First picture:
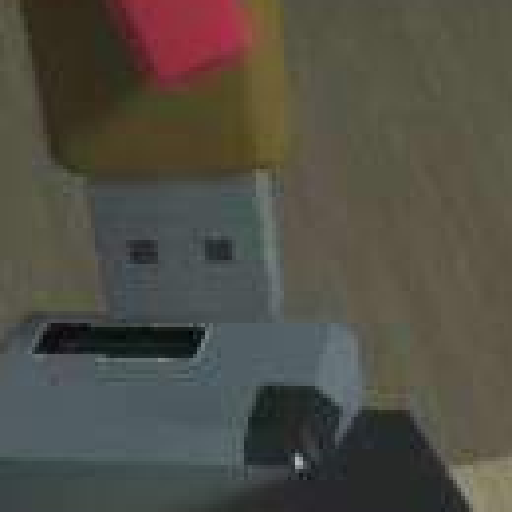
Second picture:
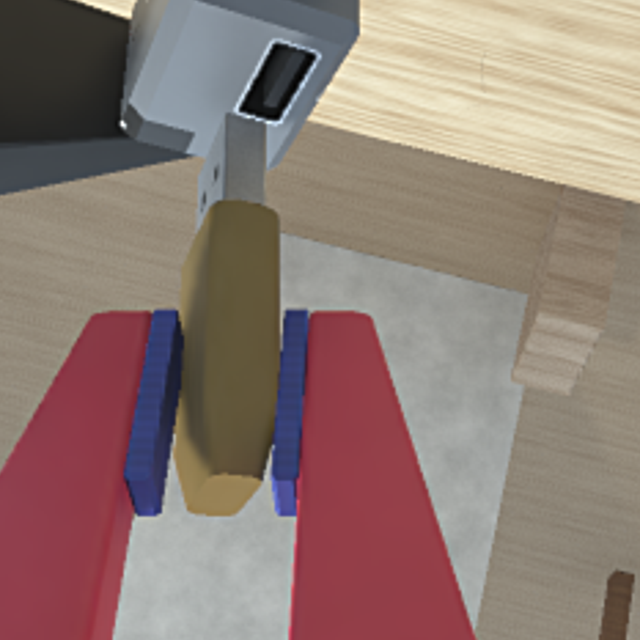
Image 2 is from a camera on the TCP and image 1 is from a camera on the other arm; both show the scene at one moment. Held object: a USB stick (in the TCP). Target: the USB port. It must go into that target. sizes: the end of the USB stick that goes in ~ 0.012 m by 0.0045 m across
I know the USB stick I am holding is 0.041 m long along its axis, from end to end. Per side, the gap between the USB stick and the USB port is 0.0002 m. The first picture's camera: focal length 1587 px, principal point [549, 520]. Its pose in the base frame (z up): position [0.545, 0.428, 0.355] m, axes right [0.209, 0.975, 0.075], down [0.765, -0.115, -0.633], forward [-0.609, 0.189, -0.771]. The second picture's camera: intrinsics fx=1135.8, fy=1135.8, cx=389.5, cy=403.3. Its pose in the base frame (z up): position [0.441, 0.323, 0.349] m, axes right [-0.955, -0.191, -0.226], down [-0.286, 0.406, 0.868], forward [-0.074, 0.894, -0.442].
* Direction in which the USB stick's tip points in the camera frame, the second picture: [-0.04, -0.90, 0.43]
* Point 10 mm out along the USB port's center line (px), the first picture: [101, 222]
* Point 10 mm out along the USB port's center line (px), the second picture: [274, 160]
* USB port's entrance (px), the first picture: [120, 341]

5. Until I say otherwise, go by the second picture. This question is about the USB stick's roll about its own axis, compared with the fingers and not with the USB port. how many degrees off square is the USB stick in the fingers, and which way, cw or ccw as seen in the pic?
23° cw

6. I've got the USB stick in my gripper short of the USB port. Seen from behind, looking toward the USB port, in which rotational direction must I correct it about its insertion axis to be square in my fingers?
Counter-clockwise
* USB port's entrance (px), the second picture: [276, 83]
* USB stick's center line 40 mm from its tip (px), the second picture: [223, 489]

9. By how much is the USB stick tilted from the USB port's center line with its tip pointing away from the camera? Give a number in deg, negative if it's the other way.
1
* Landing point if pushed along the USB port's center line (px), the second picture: [232, 115]
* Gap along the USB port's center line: 5 mm
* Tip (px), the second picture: [231, 148]

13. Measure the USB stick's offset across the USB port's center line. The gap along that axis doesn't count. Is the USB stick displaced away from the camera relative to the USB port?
Yes

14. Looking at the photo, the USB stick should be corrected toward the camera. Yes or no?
Yes
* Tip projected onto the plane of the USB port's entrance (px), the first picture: [204, 362]

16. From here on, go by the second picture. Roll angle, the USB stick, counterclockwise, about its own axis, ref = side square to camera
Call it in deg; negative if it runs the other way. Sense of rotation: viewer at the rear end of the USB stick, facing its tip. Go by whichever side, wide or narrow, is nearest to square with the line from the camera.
-15

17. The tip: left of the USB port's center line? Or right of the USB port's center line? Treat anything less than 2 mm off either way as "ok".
Left

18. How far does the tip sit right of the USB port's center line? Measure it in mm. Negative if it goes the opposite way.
-5
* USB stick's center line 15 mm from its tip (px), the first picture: [167, 112]
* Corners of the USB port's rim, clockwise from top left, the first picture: [48, 323], [207, 328], [194, 360], [30, 355]
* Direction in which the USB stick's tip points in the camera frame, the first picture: [0.01, 0.81, 0.58]
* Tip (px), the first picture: [197, 308]
